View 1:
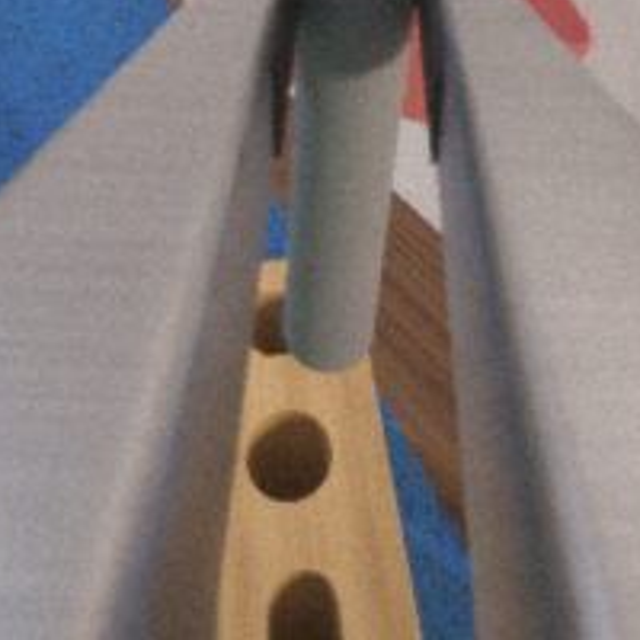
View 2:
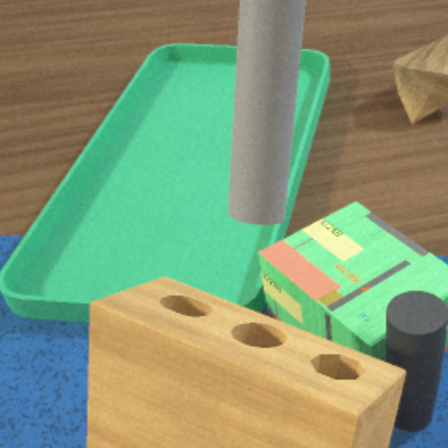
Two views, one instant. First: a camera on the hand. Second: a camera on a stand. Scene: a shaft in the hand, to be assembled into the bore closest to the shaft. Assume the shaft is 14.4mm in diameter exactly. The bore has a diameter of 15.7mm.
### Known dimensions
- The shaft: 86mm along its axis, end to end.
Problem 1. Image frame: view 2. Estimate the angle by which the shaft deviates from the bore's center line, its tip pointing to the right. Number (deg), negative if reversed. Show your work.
Tip at x=256, y=215
30 mm back along its center line: x=265, y=93
If it were straight, that would be at x=271, y=93
The difference has a component of 5.5 px to the left
At about 4.32 px/mm, that's 5.5 / 4.32 = 1.3 mm
Its back end leans asin(1.3 / 30) = 2° that way, so its tip points to the right
=> 2

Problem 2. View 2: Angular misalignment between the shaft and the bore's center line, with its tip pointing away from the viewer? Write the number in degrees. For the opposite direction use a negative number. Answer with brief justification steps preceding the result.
If it were straight, the shaft would be seen about 73° from end-on
It's seen about 71° from end-on
Its back end leans 73 - 71 = 2° toward the viewer, so its tip points away from the viewer
=> 2

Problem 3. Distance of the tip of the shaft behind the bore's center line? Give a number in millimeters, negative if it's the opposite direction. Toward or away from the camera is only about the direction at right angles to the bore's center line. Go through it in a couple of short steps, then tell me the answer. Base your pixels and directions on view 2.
View 2: tip at x=256, y=215, bore at x=259, y=334
View 1: tip at x=327, y=329, bore at x=289, y=454
Let g be the gap along the axis, d the offset away from view 2's camera, and s the offset to the right in view 2
s ≈ -4.7 mm
In view 2 it looks 30.2 mm out along the axis: 0.9 g + 0.44 d + 0.01 s = 30.2
In view 1 it looks 7.0 mm across the axis (right is positive): -0.82 d - 0.57 s = 7.0
Solving: g = 36.2 mm, d = -5.3 mm
=> -5.3
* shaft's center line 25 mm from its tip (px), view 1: x=337, y=222
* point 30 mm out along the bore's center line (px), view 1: x=285, y=350
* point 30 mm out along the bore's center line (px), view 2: x=272, y=234
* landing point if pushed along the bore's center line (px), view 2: x=241, y=340
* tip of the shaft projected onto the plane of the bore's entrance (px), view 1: x=328, y=456
